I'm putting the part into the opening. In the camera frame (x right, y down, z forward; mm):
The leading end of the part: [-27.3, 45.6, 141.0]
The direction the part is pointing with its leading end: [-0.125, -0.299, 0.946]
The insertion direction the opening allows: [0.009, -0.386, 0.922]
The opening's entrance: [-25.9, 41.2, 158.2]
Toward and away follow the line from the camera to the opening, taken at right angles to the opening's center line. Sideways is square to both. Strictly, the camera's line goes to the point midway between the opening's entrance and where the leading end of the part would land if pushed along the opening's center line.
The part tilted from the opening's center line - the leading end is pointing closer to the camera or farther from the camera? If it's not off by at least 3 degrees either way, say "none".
Farther
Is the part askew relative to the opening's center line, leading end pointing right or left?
Left
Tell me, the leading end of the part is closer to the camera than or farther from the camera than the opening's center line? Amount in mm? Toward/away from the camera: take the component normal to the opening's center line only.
2 mm closer
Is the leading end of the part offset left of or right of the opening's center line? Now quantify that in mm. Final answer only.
2 mm left
